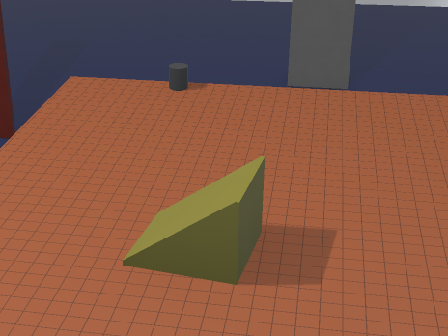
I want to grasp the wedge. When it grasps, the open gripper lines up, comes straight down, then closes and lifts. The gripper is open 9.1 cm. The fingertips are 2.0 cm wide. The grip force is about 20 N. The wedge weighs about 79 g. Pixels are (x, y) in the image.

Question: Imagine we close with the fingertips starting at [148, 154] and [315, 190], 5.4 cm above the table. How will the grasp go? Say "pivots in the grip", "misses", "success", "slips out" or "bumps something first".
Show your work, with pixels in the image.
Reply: Way in: clear.
Between the pads: nothing. They close 0.7 cm short of it.
Answer: misses
